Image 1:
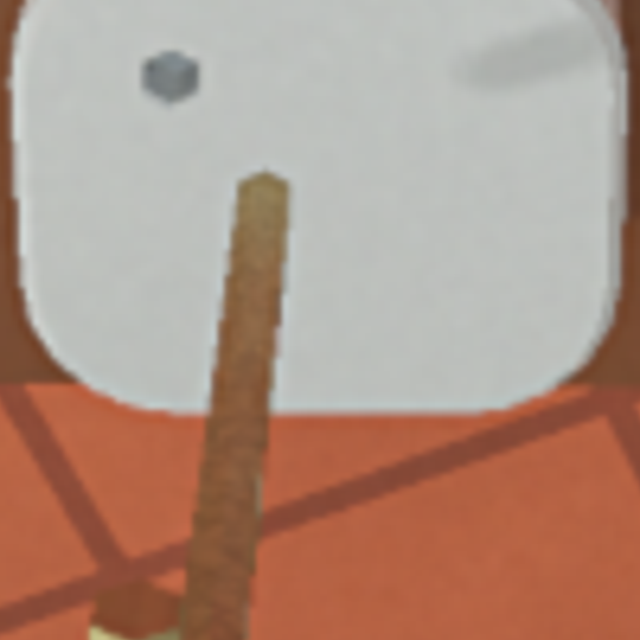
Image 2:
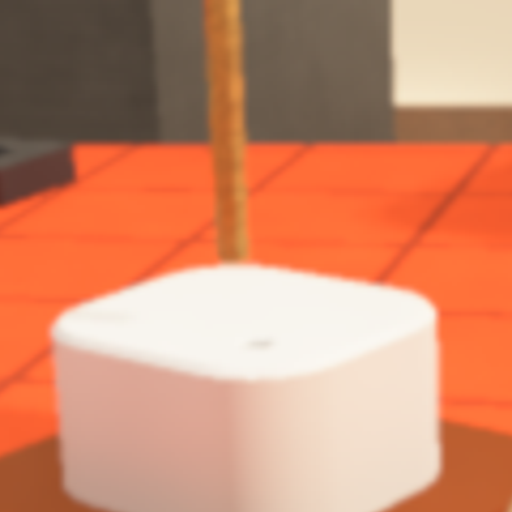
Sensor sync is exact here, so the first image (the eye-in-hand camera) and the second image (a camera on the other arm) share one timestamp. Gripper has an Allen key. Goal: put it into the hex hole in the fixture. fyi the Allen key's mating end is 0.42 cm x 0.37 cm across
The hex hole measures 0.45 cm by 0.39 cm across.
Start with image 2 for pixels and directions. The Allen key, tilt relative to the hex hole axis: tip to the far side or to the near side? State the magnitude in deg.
Far side, 0.9°

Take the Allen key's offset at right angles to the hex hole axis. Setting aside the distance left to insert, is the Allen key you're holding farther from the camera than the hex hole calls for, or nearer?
Farther

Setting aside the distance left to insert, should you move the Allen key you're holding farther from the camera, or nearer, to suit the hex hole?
Nearer

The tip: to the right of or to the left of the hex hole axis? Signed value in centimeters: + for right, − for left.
-0.23
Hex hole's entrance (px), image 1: (172, 79)
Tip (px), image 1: (265, 194)
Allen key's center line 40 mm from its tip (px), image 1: (222, 558)
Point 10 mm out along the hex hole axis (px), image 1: (162, 151)
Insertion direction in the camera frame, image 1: [0.00, -0.41, 0.91]
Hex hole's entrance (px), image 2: (256, 342)
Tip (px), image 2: (232, 260)
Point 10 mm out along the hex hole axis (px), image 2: (251, 263)
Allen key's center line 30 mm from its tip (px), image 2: (222, 19)
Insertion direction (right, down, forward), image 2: [0.06, 0.95, 0.31]
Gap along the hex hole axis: 0.86 cm
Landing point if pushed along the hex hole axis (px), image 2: (236, 326)
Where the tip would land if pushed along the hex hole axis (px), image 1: (270, 131)
